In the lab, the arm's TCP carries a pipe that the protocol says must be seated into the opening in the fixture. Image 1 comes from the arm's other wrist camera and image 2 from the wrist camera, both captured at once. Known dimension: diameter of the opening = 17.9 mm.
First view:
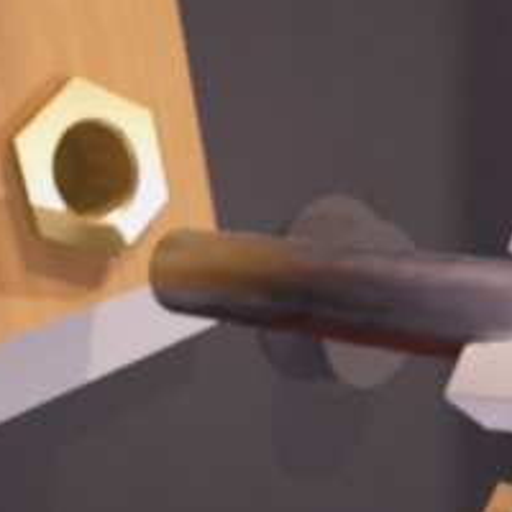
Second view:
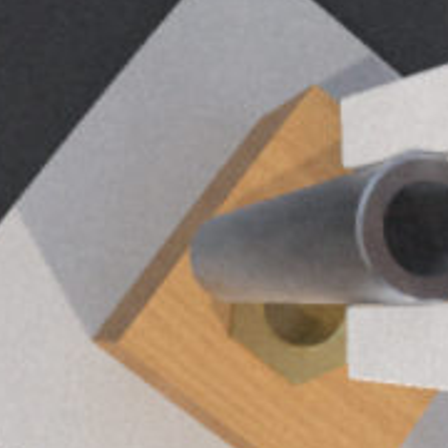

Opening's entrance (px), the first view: [97, 171]
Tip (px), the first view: [182, 271]
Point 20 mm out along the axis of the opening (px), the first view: [169, 177]
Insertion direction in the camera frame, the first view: [-0.83, -0.17, 0.53]
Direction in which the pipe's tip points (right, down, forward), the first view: [-0.85, -0.16, 0.51]
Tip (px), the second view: [233, 257]
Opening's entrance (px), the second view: [306, 302]
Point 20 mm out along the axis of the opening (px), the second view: [340, 300]
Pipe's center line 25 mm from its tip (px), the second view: [270, 251]
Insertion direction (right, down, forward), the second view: [-0.30, 0.00, 0.95]
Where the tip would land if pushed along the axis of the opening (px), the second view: [217, 261]
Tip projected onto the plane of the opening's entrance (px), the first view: [139, 264]
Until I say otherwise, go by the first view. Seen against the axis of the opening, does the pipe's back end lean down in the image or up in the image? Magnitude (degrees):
1° up
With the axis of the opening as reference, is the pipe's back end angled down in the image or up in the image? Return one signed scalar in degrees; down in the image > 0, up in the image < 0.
-1
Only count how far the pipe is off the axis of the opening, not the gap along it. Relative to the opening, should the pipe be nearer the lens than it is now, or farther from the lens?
Nearer
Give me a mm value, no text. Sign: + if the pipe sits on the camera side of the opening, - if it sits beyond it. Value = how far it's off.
-11.2
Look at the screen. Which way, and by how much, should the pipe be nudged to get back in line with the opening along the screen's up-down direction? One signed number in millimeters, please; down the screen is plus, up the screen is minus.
-17.0 mm
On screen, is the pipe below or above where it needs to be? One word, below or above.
below
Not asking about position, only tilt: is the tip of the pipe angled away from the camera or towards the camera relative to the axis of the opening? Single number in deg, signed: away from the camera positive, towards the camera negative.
-1
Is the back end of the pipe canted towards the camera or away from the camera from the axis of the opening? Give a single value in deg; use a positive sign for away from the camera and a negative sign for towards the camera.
1
